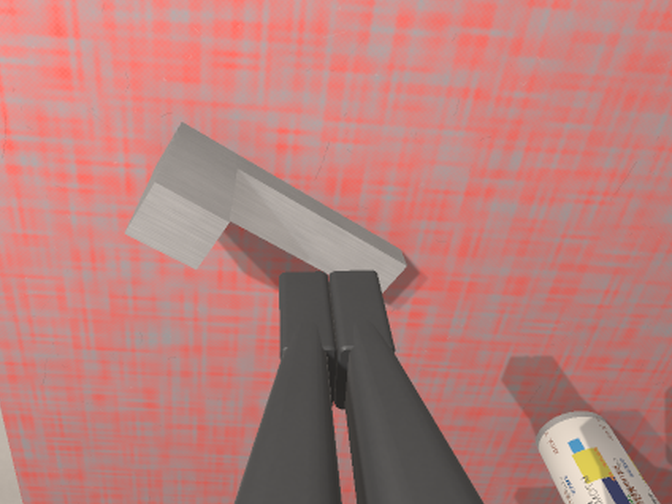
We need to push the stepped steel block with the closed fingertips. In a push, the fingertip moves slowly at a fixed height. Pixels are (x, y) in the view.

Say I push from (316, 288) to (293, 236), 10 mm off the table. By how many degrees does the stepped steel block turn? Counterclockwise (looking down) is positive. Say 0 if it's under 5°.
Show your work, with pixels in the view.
In the view, it goes mostly up.
The center of mass is at (246, 209). Projected to the push's height, it's at (247, 195).
The push's line passes right of the center of mass.
Pushing up, right of the center of mass, turns it counterclockwise.
Answer: 16
